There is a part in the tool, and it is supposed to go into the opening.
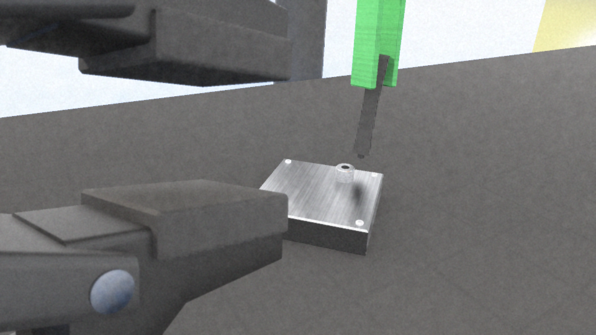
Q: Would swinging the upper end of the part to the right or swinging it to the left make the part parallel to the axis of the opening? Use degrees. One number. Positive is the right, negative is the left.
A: -4
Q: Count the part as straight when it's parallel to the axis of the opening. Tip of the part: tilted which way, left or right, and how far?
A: 4° to the left
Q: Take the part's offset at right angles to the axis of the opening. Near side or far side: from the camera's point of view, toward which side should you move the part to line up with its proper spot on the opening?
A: Near side
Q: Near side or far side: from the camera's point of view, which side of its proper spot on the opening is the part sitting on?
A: Far side
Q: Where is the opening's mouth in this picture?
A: (345, 167)
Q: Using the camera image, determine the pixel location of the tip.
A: (360, 157)
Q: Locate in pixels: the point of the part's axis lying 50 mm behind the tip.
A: (374, 83)
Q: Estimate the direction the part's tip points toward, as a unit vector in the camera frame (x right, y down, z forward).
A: [-0.10, 0.88, 0.46]
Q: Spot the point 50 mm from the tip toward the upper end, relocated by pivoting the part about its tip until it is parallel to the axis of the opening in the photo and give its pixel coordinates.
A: (368, 82)
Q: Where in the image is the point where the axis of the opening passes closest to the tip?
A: (345, 165)
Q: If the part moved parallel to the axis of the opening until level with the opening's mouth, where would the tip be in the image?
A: (360, 158)
